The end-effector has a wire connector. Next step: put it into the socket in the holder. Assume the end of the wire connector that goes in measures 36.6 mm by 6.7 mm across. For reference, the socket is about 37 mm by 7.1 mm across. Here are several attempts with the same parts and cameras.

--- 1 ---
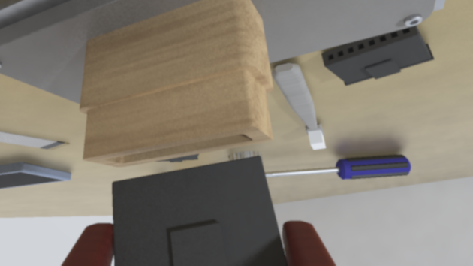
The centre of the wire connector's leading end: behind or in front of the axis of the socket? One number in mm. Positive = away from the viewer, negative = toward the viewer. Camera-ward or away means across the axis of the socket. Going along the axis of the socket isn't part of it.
6

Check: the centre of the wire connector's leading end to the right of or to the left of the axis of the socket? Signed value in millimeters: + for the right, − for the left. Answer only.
3

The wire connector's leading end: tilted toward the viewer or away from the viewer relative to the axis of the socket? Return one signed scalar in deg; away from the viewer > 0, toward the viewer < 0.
4

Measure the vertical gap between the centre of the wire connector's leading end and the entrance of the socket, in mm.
4

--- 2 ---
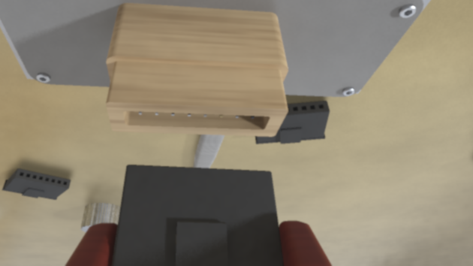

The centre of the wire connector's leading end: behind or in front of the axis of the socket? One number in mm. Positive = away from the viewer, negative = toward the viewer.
8

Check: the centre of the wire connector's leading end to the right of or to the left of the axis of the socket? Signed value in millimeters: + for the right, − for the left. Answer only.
1

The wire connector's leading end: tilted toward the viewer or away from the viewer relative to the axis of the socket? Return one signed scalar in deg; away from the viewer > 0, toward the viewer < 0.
1

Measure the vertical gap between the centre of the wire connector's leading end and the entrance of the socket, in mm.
11

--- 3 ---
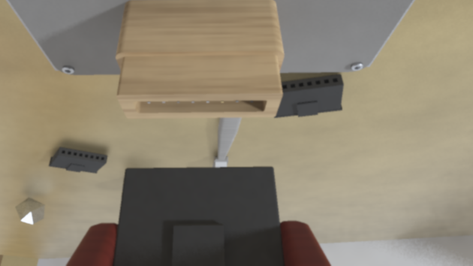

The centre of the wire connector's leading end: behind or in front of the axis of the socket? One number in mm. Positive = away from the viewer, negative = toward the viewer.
0

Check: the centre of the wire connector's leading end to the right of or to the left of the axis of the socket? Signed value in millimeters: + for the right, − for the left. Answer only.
0

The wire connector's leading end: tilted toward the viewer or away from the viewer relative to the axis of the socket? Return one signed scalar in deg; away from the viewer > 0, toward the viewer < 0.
0

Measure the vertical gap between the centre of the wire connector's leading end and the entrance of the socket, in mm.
18

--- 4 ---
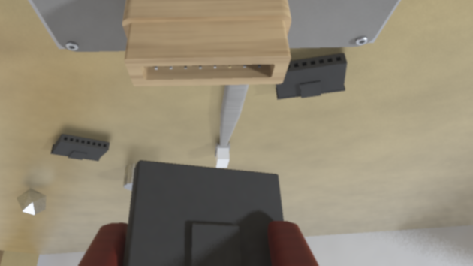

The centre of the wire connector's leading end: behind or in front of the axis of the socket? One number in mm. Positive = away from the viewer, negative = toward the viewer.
6

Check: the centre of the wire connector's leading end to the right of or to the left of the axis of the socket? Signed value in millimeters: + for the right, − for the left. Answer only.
0

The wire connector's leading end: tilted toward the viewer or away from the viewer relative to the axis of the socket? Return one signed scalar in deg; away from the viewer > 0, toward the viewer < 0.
0

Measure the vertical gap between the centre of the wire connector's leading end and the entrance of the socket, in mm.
26

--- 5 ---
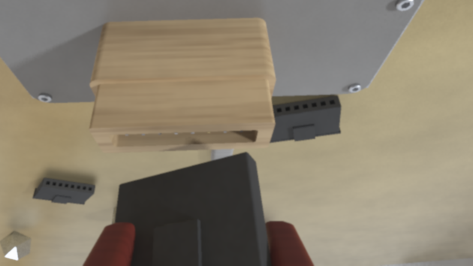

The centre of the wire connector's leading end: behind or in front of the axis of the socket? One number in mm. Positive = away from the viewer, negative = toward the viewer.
6

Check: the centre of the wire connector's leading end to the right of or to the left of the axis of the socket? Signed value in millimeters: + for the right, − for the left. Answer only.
0

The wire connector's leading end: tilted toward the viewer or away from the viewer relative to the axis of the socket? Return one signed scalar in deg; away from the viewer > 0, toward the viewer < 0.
3

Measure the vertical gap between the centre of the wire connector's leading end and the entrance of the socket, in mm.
7

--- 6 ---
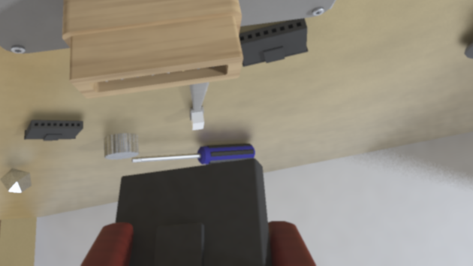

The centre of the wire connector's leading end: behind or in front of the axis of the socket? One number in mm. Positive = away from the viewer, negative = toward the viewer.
3

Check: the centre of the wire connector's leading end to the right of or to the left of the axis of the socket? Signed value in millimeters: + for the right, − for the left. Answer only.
5

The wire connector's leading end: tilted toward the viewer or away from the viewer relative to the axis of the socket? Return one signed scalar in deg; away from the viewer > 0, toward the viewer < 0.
9

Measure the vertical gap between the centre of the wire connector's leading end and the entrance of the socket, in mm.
25

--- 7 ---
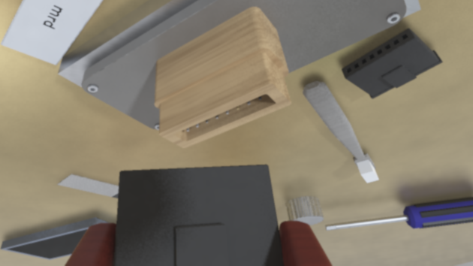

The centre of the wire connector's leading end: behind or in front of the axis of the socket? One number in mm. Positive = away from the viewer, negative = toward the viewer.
-17

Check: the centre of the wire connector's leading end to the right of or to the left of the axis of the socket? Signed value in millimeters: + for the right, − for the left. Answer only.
-9

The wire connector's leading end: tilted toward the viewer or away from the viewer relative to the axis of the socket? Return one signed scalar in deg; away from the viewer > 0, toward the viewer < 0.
-10

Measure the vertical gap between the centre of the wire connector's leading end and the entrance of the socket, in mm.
24

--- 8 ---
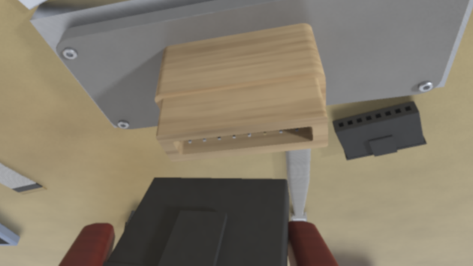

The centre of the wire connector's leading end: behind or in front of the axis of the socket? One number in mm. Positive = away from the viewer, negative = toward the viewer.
8

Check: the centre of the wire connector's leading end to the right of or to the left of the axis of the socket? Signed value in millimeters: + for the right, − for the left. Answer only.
-6

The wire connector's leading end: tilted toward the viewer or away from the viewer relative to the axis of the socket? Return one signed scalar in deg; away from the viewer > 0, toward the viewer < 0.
24

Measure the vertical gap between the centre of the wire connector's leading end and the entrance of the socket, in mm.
9
